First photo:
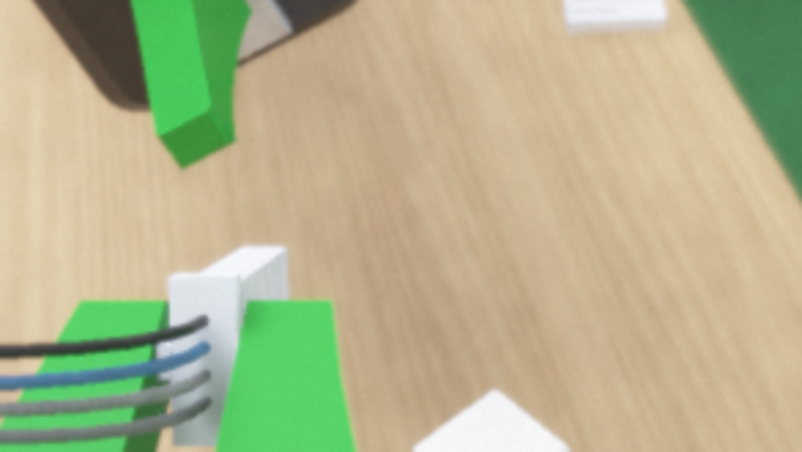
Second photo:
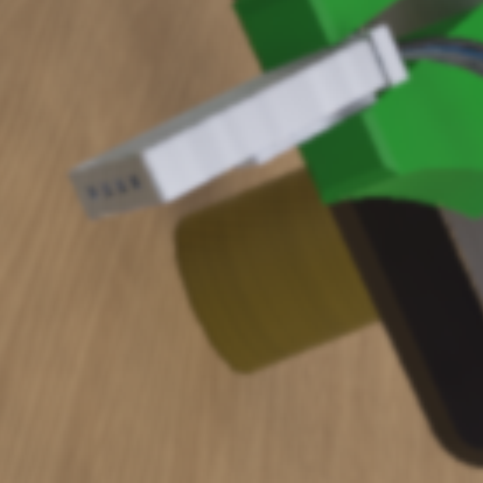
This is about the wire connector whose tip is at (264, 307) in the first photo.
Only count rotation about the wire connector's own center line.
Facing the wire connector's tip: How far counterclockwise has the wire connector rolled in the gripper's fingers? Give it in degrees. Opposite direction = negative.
-2

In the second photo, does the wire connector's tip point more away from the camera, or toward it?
toward

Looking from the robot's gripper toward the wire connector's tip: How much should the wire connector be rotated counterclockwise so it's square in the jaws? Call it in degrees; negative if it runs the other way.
-2
